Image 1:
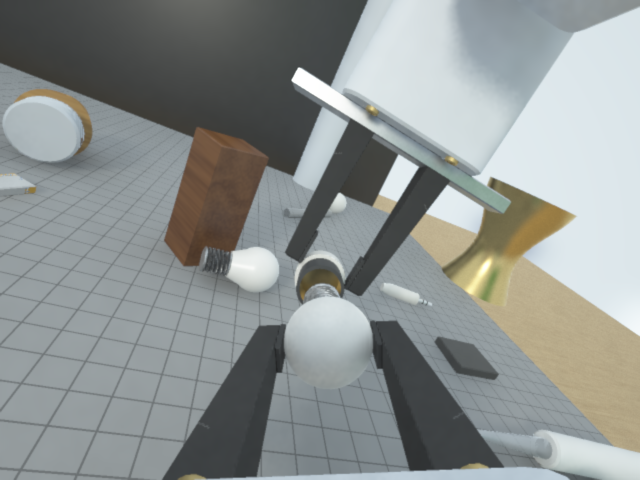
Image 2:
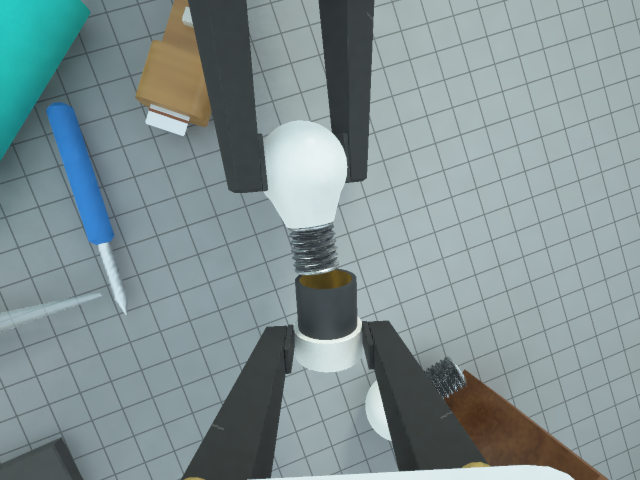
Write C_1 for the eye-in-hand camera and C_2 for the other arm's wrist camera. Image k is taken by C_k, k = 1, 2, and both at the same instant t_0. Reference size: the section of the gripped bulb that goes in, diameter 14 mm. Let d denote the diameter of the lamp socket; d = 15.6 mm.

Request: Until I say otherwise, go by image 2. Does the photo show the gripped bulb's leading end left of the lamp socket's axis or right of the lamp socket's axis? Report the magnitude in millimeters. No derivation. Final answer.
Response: 2 mm left
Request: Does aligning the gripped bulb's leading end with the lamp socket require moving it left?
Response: No
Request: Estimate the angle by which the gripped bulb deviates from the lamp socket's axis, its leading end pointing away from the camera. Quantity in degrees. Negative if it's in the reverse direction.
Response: -4
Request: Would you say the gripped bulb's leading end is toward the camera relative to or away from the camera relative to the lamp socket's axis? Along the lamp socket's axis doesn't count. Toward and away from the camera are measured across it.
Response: Away
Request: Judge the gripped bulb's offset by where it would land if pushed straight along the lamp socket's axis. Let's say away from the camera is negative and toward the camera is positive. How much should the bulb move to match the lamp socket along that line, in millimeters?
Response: +3 mm
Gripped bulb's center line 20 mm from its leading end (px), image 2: (307,202)
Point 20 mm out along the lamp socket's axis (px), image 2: (322,211)
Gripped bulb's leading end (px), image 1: (322,300)
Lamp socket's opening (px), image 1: (320,289)
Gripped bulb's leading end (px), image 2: (317,268)
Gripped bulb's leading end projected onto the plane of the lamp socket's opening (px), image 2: (317,275)
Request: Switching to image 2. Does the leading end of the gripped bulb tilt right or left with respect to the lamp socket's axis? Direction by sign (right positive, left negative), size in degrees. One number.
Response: 5
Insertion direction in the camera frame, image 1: [-0.02, -0.14, 0.99]
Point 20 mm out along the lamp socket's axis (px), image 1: (320,305)
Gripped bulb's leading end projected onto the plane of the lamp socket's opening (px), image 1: (321,298)
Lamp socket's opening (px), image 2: (325,278)
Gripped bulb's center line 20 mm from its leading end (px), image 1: (325,325)
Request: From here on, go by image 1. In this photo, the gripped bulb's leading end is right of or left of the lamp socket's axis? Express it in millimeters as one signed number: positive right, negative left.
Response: 1
